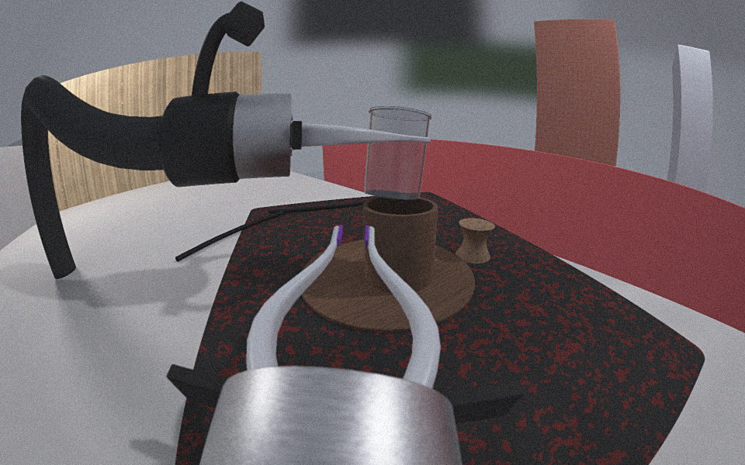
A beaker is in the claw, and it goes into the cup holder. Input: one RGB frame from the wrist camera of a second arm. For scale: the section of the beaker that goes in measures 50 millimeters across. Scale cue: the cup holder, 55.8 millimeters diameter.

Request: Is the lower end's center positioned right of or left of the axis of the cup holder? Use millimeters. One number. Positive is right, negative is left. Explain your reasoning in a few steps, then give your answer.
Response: Lower end at (391, 194), cup holder at (400, 204)
Gap along the axis ≈ 4.1 mm
Pushed straight in, it lands at (391, 199)
Its miss has a component of 8.6 px left
Scale that way ≈ 1.15 px/mm
Offset = 8.6 / 1.15 = 7.5 mm
Answer: -7.5
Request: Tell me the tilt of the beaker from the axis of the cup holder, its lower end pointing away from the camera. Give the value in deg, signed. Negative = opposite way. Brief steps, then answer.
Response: If it were straight, the beaker would be seen about 76° from end-on
It's seen about 83° from end-on
Its top leans 83 - 76 = 7° away from the camera, so its lower end points towards the camera
Answer: -7
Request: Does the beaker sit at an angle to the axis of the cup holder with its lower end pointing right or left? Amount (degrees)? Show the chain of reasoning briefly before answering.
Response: Lower end at (391, 194)
50 mm back along its center line: (397, 139)
If it were straight, that would be at (391, 139)
The difference has a component of 5.7 px right
At about 1.15 px/mm, that's 5.7 / 1.15 = 5.0 mm
Its top leans asin(5.0 / 50) = 6° that way, so its lower end points left
Answer: left, 6°
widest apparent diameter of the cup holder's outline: 66 px
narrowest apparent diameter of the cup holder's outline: 18 px
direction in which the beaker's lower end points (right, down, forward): [-0.10, 0.97, 0.24]
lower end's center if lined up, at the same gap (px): (400, 199)
